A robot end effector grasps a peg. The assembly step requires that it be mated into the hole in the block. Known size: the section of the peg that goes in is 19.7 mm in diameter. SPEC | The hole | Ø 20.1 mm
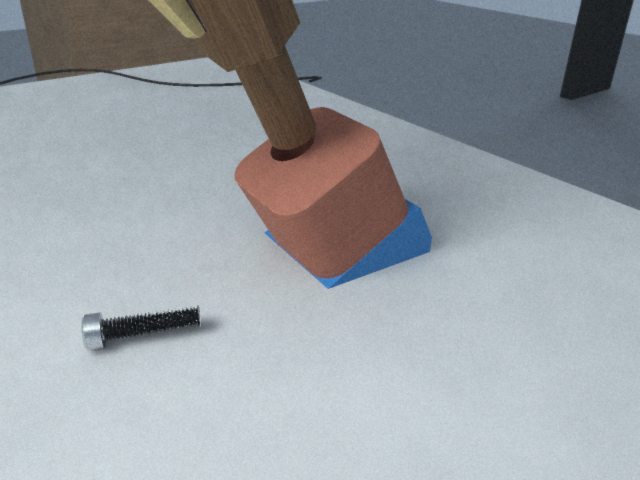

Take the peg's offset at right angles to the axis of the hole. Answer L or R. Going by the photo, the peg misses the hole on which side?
R
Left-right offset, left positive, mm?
-2 mm
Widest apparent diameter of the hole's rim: 48 px
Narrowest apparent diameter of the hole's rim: 26 px
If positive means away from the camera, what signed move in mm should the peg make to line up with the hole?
+3 mm
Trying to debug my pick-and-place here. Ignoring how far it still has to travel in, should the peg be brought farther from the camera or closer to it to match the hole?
Farther
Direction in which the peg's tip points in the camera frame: [0.29, 0.61, 0.73]
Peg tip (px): (292, 132)
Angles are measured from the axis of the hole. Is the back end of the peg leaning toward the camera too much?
Yes
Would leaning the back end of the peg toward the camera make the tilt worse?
Yes
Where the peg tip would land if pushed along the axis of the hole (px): (299, 145)
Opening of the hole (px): (292, 144)
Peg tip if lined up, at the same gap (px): (285, 131)
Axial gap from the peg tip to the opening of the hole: 7 mm
